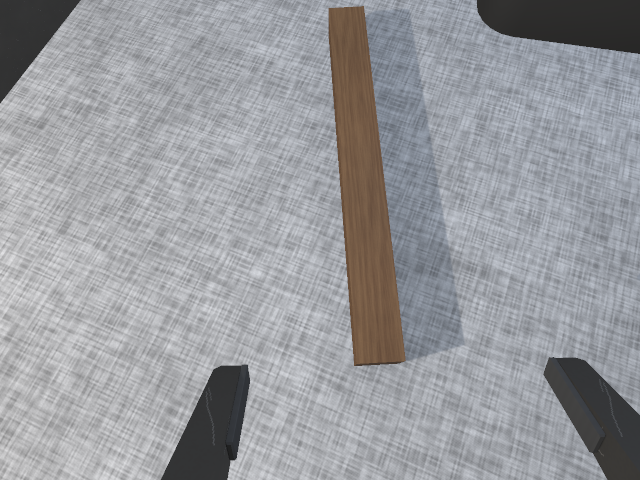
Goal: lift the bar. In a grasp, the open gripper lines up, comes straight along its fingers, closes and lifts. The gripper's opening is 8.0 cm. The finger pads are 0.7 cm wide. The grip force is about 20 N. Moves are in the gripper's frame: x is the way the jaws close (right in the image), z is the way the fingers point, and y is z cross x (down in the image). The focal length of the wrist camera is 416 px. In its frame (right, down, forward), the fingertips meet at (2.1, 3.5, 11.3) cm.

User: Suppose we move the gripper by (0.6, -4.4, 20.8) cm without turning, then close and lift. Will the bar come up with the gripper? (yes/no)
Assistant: yes

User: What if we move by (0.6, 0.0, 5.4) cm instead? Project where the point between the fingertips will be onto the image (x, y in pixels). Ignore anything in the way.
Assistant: (389, 259)

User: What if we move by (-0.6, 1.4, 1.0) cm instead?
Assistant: (367, 376)
